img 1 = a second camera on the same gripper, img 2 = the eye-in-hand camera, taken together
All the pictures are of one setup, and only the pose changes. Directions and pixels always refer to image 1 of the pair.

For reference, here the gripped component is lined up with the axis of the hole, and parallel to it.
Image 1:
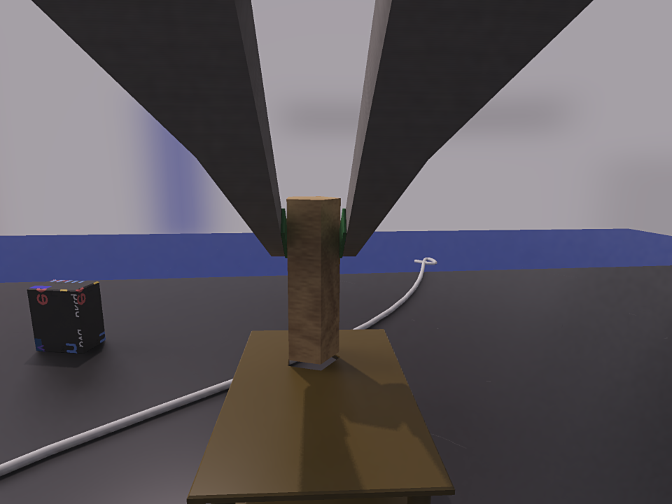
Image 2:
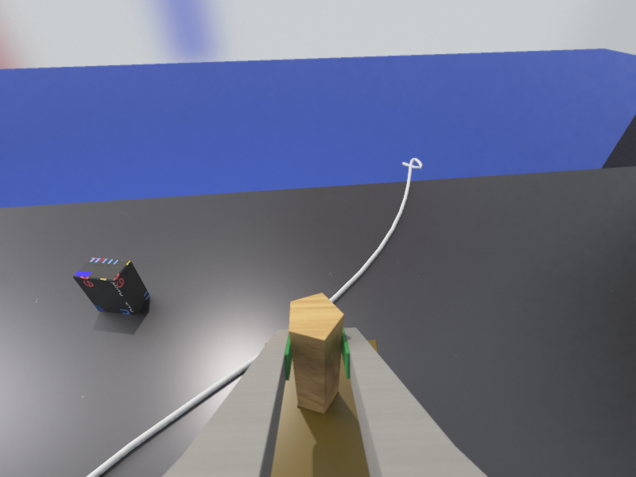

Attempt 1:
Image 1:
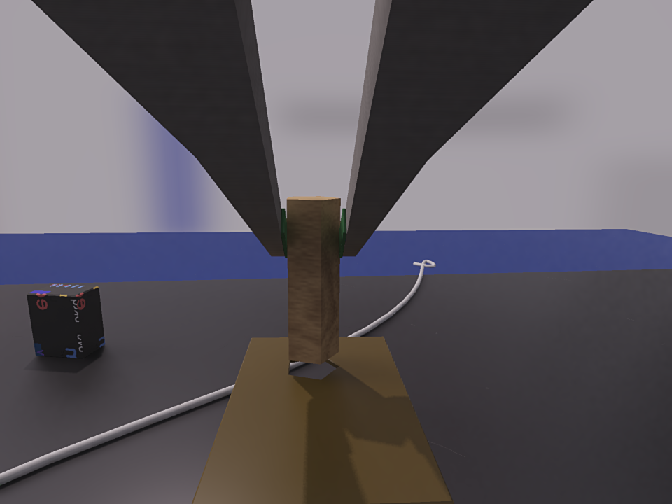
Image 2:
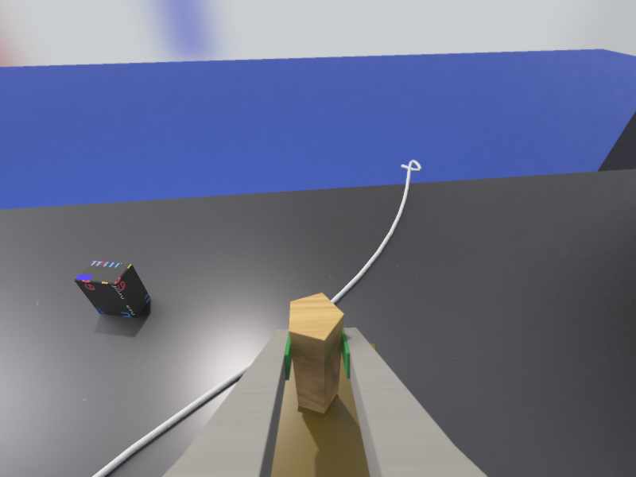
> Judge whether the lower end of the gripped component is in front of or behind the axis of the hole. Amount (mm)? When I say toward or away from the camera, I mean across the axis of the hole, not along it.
0 mm
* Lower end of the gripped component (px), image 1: [311, 352]
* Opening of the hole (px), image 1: [311, 366]
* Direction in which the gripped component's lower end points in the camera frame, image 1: [-0.01, 0.98, 0.20]

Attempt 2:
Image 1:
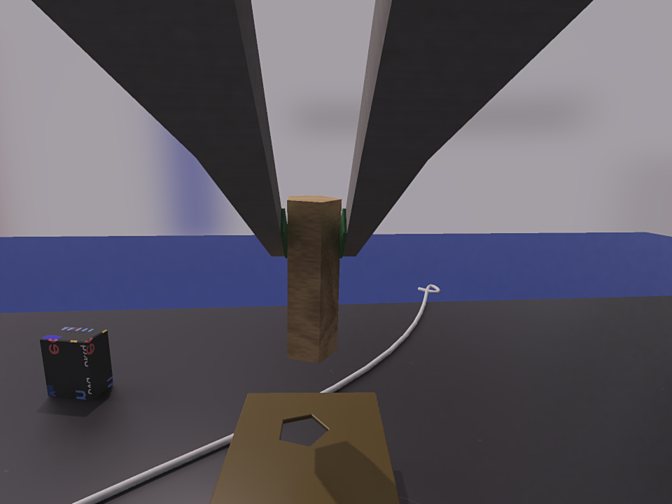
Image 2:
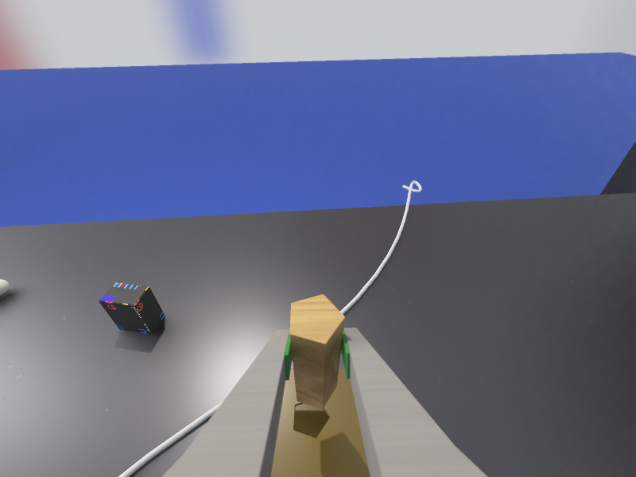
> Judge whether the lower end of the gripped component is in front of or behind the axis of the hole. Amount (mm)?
1 mm behind
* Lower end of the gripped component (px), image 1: [310, 350]
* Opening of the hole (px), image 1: [302, 429]
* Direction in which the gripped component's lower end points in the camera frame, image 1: [-0.03, 0.97, 0.25]

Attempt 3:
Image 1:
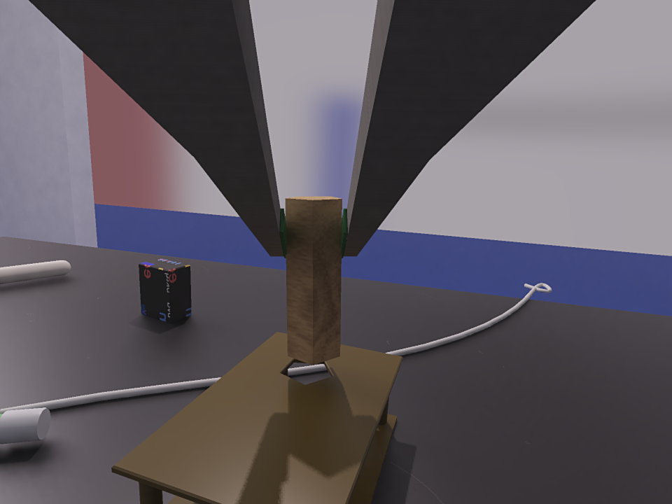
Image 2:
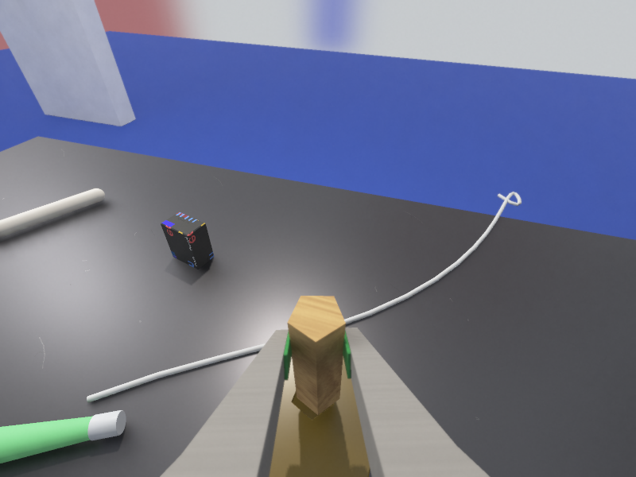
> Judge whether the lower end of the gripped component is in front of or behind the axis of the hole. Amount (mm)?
1 mm in front
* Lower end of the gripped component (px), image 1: [314, 352]
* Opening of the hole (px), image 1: [307, 369]
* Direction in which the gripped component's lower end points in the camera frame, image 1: [-0.01, 0.98, 0.20]

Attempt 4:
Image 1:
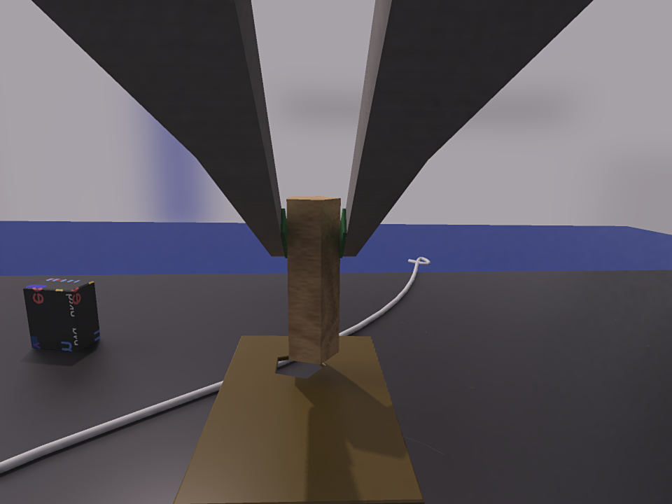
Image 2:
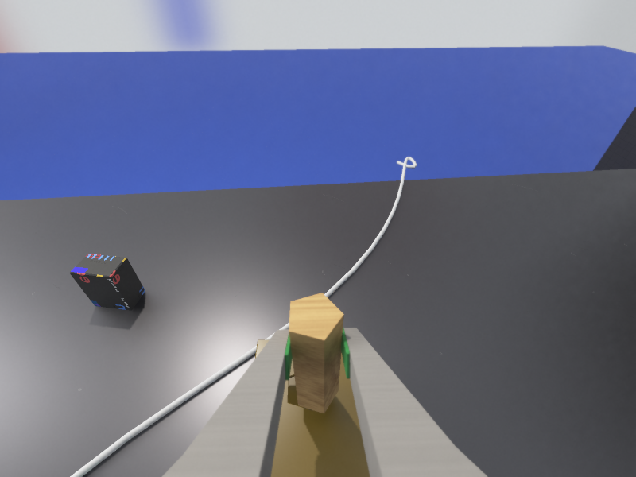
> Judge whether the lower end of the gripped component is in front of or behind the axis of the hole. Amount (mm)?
4 mm in front
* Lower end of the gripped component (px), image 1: [311, 352]
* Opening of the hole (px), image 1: [298, 364]
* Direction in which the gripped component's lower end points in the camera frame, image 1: [-0.01, 0.98, 0.20]

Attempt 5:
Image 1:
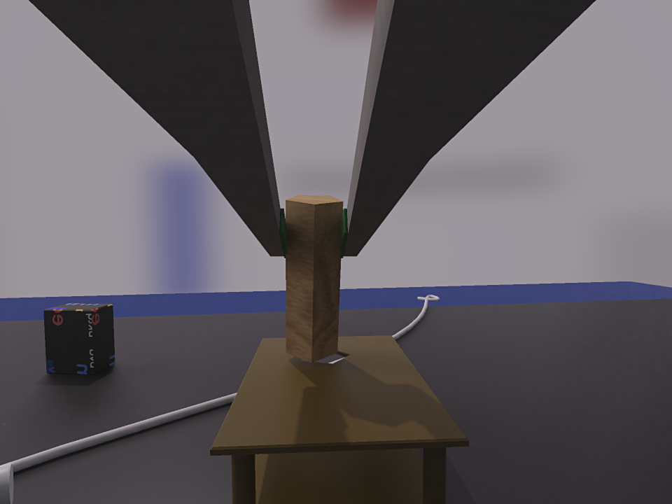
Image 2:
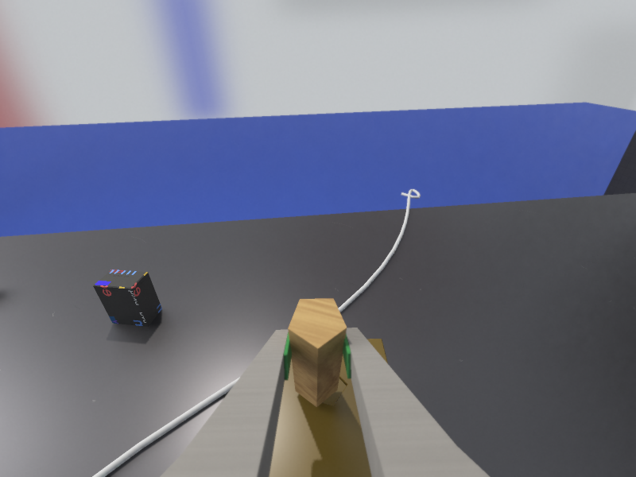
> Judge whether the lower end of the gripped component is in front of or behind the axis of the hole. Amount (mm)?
1 mm in front
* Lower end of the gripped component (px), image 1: [311, 348]
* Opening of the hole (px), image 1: [323, 355]
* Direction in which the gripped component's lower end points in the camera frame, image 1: [-0.03, 0.96, 0.29]
